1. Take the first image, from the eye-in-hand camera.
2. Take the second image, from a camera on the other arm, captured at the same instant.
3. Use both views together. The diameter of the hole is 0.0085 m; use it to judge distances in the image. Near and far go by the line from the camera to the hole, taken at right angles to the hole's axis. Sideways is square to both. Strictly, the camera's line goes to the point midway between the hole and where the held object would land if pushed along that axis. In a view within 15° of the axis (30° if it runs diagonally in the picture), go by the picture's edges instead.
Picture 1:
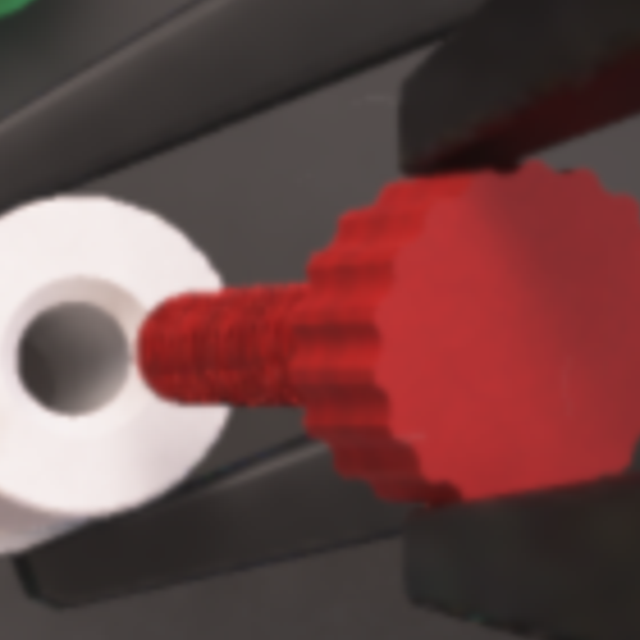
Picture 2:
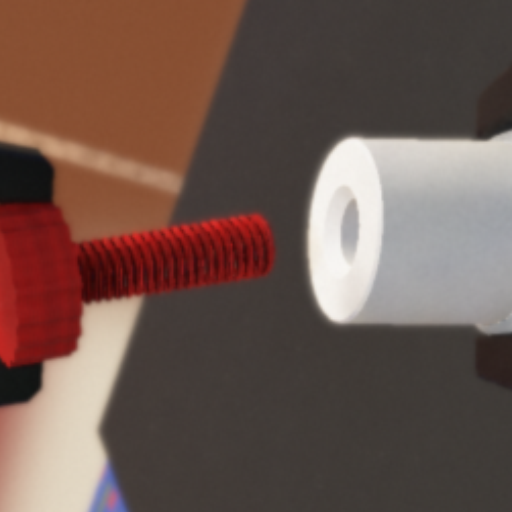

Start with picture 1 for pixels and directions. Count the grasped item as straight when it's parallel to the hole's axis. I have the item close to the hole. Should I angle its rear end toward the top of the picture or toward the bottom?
Top
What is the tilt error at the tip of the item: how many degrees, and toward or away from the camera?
8° toward the camera
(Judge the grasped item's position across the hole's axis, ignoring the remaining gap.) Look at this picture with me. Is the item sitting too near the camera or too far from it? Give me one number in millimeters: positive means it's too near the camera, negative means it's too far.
-2.7 mm
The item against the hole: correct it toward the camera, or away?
toward the camera
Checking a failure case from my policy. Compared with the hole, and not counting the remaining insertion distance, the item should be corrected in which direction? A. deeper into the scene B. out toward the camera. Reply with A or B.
B
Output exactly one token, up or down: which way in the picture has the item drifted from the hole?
down
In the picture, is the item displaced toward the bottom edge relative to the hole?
Yes
